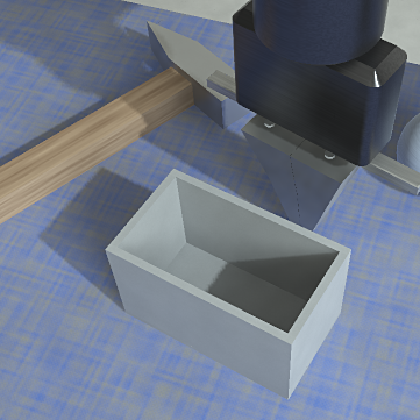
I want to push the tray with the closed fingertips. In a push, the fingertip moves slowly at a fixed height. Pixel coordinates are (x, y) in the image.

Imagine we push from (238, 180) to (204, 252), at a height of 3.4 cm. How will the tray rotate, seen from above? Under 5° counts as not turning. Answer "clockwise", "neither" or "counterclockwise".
counterclockwise

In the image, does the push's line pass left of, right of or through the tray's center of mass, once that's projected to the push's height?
Left of it

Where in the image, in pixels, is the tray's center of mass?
(230, 288)

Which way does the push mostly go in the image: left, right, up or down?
down
